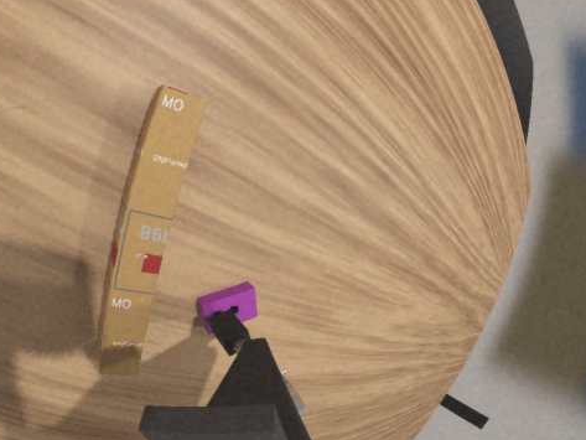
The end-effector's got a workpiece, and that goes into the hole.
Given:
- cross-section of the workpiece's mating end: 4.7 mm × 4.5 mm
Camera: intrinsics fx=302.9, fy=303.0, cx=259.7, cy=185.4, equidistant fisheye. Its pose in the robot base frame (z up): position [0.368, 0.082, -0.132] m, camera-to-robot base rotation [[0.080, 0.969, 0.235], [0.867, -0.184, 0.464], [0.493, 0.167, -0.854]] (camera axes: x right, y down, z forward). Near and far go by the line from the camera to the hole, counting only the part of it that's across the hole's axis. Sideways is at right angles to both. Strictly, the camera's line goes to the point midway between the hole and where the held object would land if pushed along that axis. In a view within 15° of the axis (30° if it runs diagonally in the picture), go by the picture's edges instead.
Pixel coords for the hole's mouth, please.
(233,310)
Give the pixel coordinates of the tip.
(216,314)
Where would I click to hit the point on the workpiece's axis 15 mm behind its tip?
(230,333)
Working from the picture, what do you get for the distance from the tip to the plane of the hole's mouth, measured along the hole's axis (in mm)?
0.1
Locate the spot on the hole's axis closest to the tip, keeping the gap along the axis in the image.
(233,310)
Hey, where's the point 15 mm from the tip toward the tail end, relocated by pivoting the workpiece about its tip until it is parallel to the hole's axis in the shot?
(230,333)
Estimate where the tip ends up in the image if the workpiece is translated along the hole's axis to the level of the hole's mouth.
(216,314)
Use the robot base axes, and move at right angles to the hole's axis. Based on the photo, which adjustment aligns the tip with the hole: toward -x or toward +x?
+x
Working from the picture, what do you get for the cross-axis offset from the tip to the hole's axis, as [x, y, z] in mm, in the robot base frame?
[1.4, 8.4, 0.0]
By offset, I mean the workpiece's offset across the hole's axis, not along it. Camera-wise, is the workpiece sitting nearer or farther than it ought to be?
nearer
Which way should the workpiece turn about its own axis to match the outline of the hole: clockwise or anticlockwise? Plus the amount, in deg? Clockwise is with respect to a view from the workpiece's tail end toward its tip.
Hard to tell from this view: somewhere between 28 deg clockwise and 10 deg anticlockwise. A closer look or another angle would help.
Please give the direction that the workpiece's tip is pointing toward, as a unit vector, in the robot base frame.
[0.00, 0.00, -1.00]
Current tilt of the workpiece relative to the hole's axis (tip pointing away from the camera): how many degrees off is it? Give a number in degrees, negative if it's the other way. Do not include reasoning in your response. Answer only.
0
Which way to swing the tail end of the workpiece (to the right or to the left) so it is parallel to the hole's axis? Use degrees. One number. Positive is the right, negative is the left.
0
